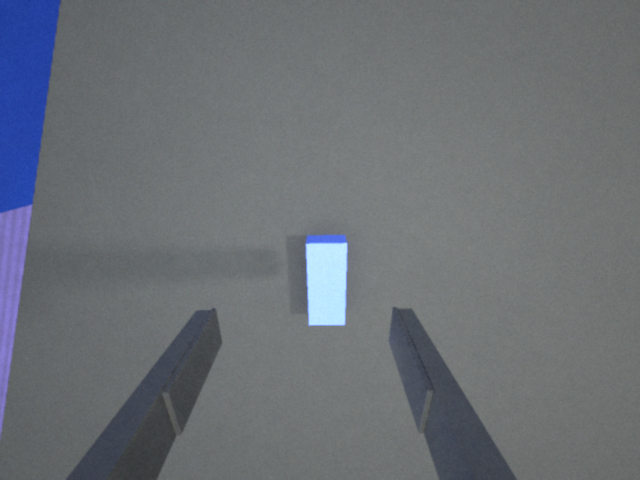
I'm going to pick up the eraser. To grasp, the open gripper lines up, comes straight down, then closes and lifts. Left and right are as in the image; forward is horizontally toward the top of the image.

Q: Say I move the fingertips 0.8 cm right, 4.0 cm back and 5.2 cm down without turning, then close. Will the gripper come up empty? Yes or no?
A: No

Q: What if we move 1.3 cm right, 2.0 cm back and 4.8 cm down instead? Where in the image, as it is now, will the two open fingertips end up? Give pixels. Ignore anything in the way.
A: (273, 297) and (388, 296)

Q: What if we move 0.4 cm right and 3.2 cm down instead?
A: (249, 283) and (383, 282)

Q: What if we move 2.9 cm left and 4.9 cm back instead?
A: (174, 406) and (320, 405)
